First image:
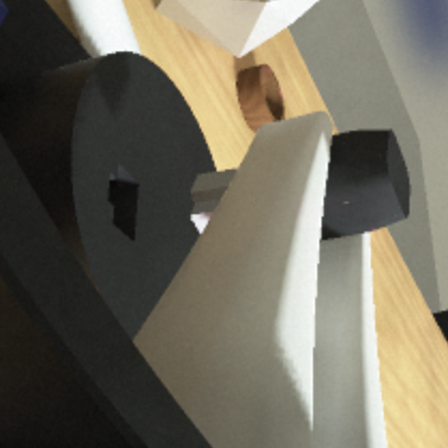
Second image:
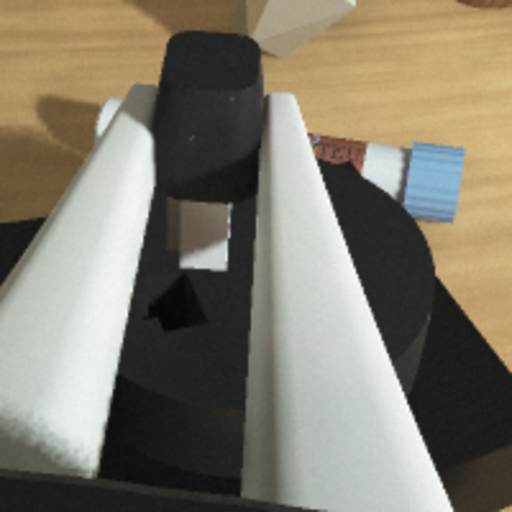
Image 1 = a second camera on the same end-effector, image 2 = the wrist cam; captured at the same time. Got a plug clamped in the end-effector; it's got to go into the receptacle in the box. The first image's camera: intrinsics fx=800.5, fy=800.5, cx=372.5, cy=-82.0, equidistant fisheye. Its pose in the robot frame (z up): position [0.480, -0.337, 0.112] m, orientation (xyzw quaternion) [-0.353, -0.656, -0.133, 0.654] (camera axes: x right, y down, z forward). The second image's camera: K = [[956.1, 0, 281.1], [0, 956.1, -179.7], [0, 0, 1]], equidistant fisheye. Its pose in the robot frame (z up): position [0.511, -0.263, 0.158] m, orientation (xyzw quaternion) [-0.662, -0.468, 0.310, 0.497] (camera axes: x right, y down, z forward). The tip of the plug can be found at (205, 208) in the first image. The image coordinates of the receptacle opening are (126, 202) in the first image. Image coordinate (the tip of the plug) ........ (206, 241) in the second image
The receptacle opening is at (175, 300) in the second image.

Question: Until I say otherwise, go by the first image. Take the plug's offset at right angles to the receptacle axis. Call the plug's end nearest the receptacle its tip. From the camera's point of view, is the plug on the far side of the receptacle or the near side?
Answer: The far side
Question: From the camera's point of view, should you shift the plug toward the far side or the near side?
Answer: The near side
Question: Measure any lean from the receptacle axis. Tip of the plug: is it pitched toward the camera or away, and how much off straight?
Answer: Away, 2°
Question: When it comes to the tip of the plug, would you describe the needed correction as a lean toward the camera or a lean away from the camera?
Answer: Toward
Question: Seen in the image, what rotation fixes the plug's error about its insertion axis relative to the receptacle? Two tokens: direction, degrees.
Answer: anticlockwise 23
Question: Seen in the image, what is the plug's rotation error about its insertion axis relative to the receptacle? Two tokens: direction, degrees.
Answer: clockwise 23
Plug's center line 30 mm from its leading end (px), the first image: (373, 178)
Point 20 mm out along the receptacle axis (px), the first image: (230, 181)
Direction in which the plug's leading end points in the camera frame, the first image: [-0.95, 0.26, 0.16]
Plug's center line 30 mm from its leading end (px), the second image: (210, 85)
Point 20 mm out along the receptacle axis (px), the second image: (173, 208)
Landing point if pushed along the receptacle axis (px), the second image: (205, 300)
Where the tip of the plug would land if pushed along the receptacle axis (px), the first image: (139, 221)
